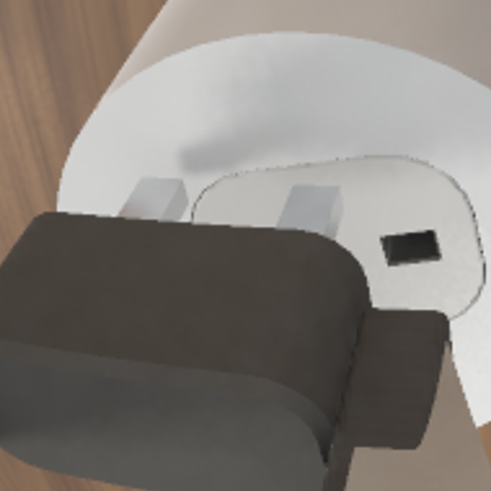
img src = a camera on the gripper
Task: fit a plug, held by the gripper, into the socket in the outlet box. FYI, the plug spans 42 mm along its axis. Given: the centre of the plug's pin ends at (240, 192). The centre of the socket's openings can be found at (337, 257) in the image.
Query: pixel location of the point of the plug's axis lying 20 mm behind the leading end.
(192, 294)
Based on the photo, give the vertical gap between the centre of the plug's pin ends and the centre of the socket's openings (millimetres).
4.6
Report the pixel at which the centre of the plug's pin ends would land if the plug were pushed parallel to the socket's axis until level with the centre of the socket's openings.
(247, 172)
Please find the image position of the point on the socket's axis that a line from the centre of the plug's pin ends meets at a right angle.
(334, 278)
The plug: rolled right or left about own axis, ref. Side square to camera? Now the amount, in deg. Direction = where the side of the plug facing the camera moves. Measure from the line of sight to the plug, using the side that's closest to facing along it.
31 degrees left
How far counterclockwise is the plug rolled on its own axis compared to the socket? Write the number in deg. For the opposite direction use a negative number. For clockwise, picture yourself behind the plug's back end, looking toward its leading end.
-7
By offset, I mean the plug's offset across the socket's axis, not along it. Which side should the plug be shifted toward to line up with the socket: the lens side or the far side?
the far side
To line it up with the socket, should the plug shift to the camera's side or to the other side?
the other side
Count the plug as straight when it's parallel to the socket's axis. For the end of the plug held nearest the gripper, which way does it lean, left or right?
left
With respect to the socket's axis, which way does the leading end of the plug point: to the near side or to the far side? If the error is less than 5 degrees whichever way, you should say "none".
none
